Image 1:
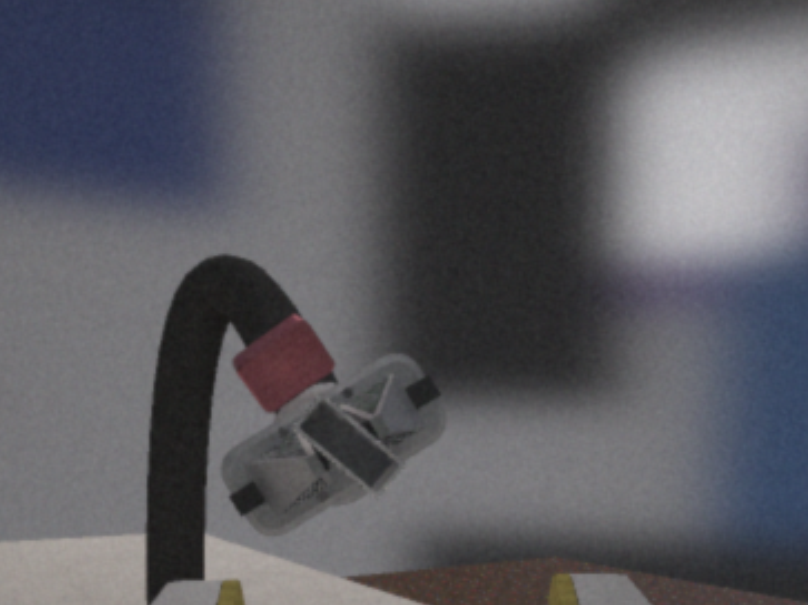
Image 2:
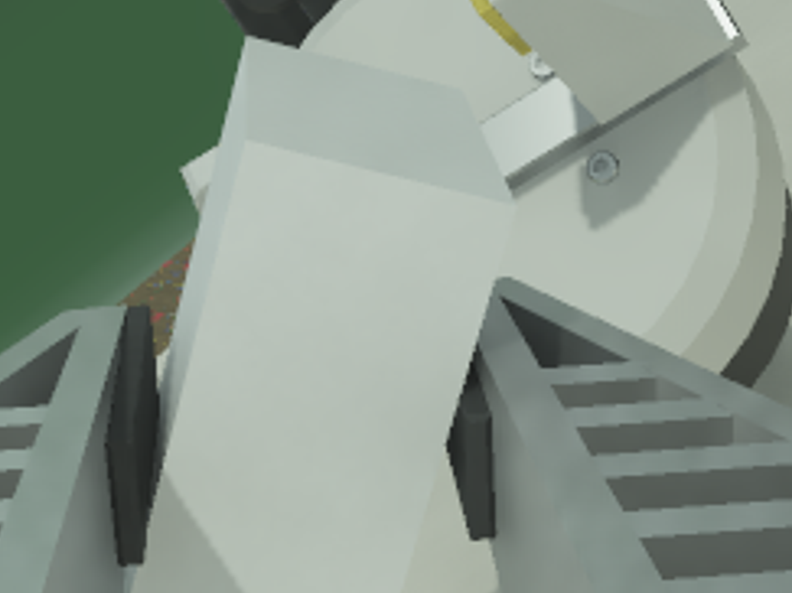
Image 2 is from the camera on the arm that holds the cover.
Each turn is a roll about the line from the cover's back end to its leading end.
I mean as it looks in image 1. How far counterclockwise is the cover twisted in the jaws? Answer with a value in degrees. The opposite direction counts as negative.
18
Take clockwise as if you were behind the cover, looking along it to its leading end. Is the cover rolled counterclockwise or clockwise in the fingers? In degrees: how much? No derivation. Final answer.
18° clockwise
